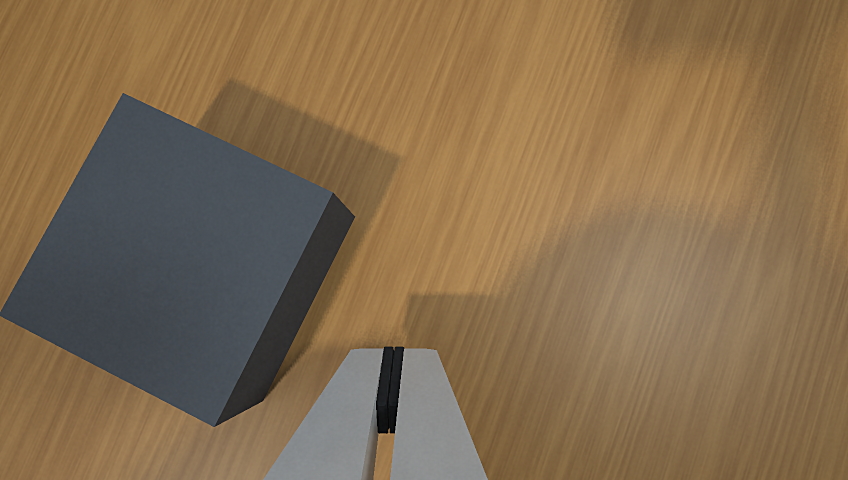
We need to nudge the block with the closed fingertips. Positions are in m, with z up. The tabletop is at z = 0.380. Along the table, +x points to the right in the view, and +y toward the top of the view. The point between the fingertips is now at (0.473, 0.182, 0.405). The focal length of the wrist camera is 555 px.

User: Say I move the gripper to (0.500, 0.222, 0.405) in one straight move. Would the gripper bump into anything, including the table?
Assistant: No

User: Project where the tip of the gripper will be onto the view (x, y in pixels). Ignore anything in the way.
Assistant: (512, 190)
